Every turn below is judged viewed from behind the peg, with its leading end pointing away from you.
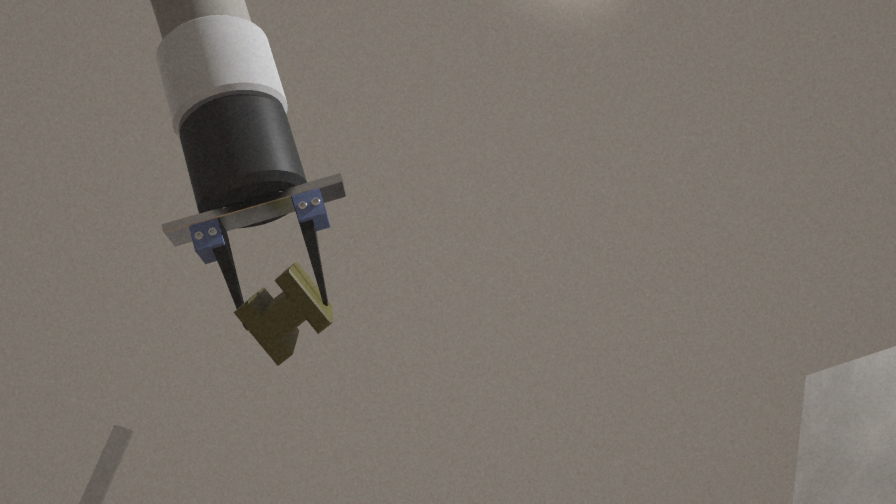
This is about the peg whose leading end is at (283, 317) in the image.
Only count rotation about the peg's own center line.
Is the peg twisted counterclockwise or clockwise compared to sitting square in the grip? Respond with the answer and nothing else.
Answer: Clockwise
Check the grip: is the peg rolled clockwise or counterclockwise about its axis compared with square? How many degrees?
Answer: Clockwise, 21°
